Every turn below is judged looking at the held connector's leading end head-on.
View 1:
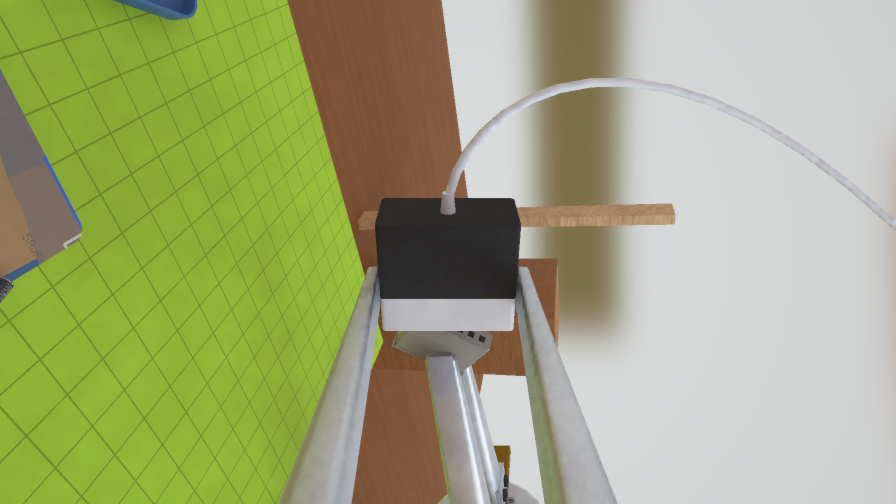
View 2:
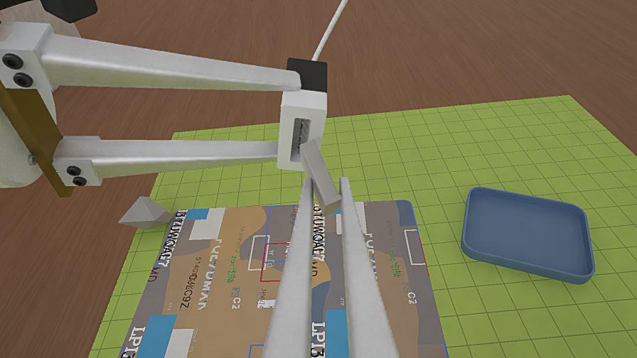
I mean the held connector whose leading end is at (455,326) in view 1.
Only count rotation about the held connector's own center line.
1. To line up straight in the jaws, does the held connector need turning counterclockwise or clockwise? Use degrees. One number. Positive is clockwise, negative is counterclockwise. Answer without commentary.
+3
